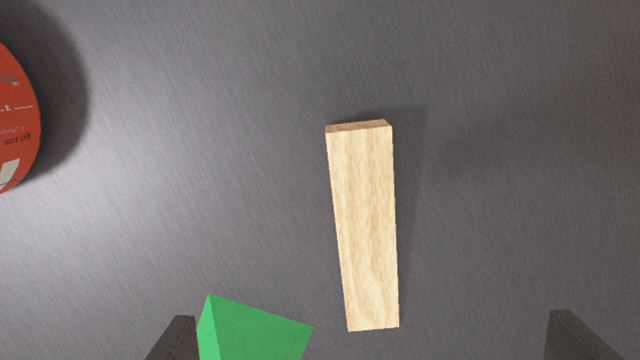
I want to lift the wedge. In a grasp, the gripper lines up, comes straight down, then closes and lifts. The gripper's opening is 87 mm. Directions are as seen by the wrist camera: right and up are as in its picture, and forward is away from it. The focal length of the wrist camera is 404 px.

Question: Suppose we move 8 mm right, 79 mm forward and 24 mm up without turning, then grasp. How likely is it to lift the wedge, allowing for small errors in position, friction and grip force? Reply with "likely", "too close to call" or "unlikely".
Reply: too close to call

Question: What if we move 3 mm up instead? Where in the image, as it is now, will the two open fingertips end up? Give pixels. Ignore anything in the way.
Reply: (200, 338) and (545, 334)
